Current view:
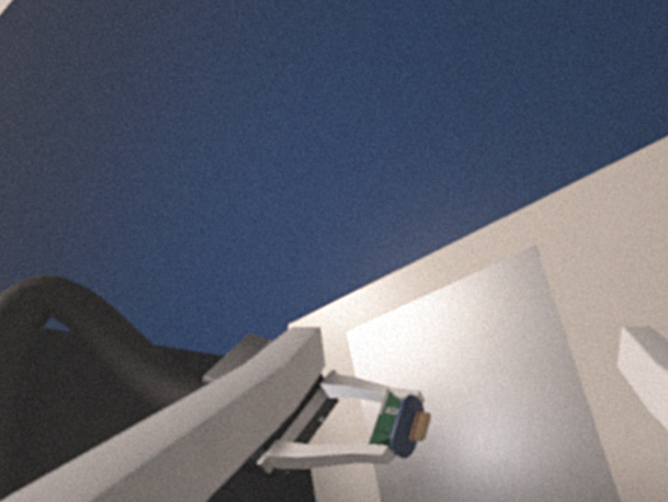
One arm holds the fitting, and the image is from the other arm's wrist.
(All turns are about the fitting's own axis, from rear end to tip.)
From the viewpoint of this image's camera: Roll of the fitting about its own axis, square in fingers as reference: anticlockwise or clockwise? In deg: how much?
anticlockwise, 18 degrees
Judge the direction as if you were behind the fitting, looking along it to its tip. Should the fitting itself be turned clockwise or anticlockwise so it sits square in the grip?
anticlockwise
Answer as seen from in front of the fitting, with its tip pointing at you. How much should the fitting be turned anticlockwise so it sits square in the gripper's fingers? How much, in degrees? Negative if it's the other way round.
-18
